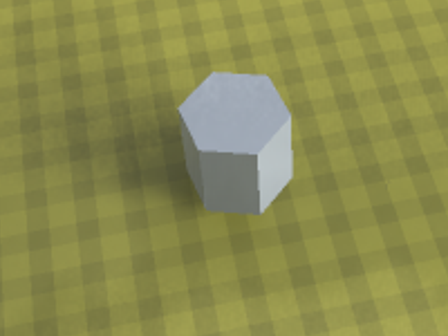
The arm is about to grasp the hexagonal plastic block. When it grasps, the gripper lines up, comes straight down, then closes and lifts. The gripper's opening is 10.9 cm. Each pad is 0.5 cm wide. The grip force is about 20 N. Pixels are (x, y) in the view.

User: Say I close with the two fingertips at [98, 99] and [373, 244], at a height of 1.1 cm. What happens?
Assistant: It's held firmly, and lifts cleanly.
